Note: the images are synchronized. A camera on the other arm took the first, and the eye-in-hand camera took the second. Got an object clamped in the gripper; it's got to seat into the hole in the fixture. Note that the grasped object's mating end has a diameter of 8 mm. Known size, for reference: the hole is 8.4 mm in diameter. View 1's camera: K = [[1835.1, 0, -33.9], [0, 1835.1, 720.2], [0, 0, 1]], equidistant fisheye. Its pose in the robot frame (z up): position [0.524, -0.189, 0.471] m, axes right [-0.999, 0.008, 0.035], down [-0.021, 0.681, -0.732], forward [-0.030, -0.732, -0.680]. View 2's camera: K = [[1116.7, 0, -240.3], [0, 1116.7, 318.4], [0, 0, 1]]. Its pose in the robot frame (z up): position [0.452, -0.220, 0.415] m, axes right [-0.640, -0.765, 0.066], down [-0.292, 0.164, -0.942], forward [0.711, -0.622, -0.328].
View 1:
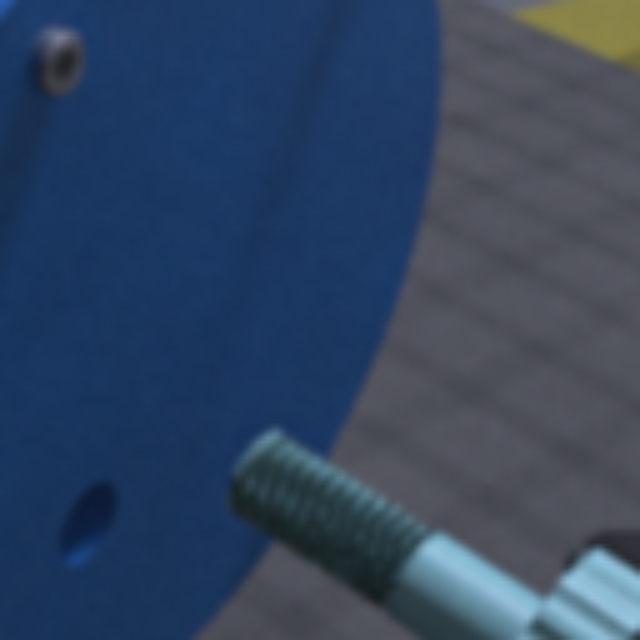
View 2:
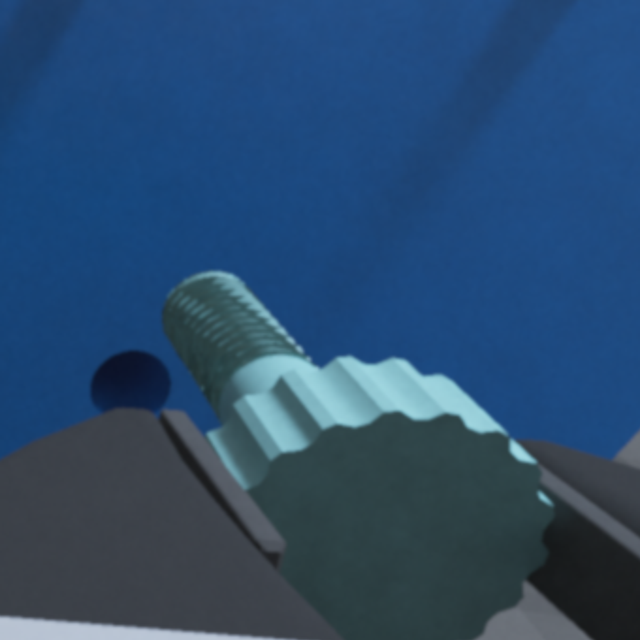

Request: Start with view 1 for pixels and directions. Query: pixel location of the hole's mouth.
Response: (88, 523)
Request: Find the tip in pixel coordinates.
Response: (253, 472)
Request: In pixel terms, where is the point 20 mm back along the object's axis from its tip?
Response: (454, 602)
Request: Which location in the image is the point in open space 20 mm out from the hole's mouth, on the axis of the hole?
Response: (268, 623)
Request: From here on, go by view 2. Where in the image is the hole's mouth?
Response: (130, 387)
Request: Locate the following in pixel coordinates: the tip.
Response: (206, 311)
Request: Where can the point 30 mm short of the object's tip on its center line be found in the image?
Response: (349, 508)
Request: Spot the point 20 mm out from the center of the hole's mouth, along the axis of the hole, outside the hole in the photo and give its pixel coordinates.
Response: (191, 474)
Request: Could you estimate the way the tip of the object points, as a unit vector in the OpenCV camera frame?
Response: [0.06, -0.42, 0.91]
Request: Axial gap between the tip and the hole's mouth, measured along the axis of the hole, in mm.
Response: 16.2 mm
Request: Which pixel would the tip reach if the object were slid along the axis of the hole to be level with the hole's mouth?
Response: (152, 260)
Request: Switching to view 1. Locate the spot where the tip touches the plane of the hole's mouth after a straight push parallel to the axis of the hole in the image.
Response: (99, 394)
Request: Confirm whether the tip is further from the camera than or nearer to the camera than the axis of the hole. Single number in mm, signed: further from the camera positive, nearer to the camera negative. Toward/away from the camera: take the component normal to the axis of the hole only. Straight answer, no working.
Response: -9.2
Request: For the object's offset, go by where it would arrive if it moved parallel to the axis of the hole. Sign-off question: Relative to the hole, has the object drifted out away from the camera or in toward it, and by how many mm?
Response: In toward the camera, 9.2 mm
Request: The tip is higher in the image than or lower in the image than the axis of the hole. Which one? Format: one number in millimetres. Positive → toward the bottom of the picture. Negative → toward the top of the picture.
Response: -10.5
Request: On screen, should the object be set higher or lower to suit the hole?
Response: lower
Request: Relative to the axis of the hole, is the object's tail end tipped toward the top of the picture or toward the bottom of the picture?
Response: Down
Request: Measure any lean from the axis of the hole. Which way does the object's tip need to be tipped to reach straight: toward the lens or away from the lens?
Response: Away from the lens, by 3°.
